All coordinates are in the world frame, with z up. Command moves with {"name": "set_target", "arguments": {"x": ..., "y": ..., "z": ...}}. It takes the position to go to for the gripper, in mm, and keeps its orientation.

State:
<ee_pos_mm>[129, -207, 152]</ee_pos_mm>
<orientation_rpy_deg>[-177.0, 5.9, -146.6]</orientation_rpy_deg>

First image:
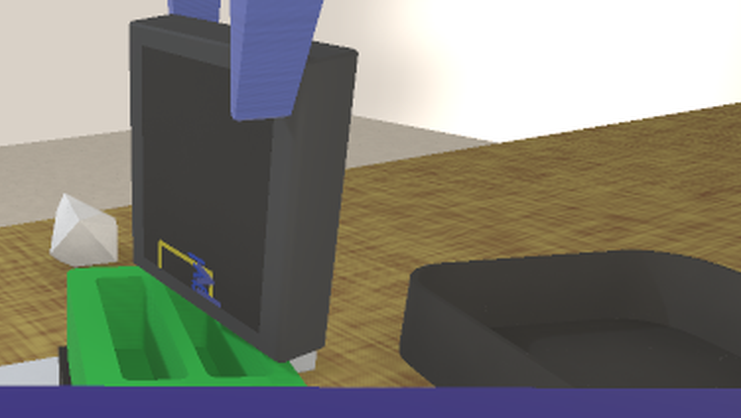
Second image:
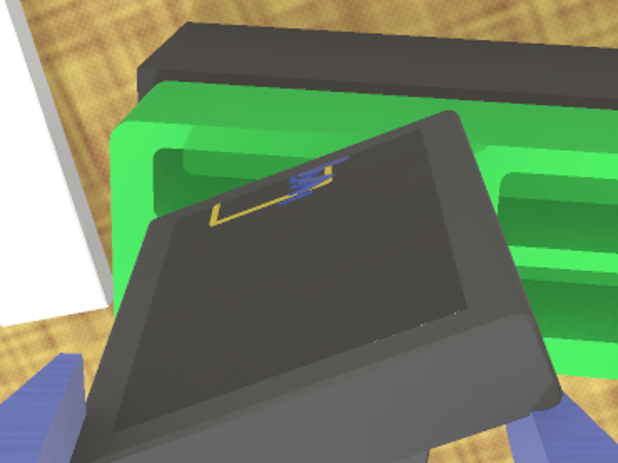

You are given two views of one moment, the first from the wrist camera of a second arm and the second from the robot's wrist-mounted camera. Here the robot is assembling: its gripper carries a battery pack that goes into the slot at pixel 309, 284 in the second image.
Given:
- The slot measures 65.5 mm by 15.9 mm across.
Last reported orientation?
[-177.0, 5.9, -146.6]
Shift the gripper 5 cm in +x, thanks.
{"name": "set_target", "arguments": {"x": 179, "y": -207, "z": 152}}
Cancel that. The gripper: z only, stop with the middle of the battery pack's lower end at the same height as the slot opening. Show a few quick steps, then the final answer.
Now at [129, -207, 152]
Move by [0, 0, -5]
x: 129 + 0 = 129
y: -207 + 0 = -207
z: 152 - 5 = 147
Answer: {"name": "set_target", "arguments": {"x": 129, "y": -207, "z": 147}}
